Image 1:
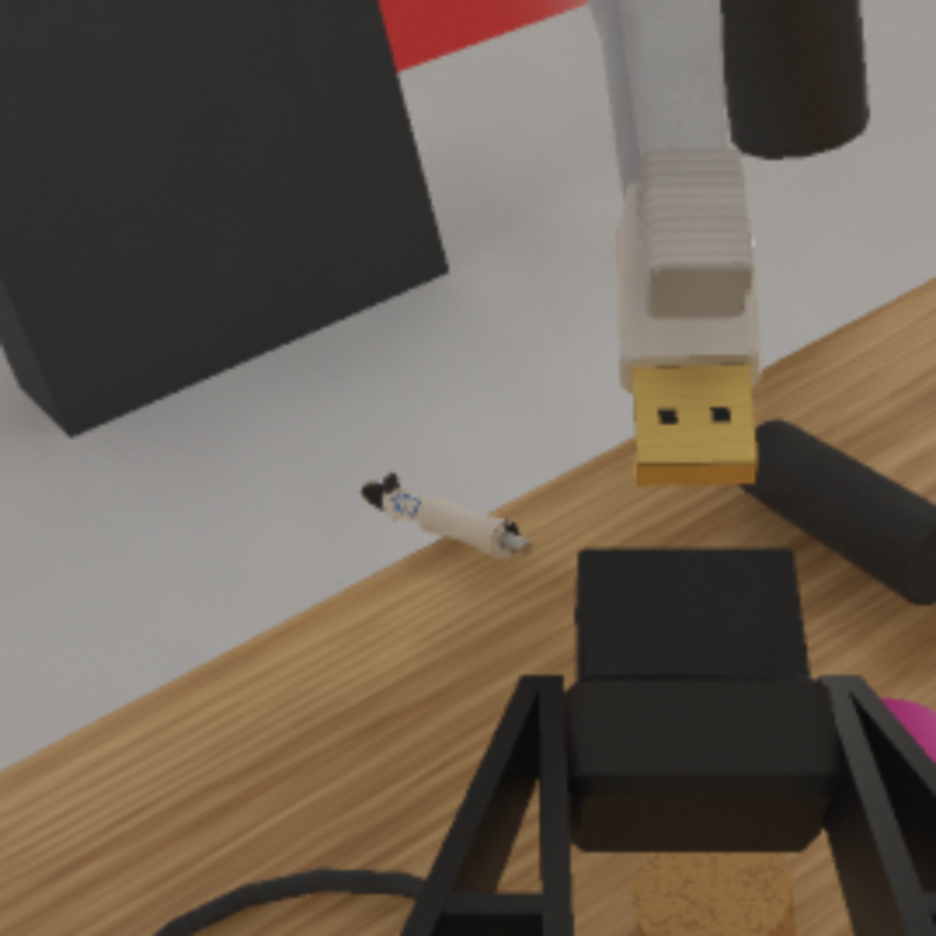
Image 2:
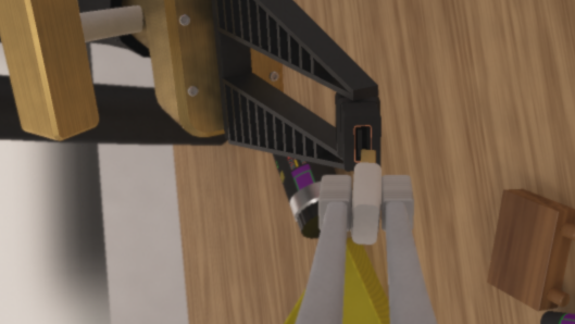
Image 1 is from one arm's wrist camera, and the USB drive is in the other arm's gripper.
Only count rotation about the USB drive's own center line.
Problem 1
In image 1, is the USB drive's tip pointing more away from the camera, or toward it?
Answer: toward
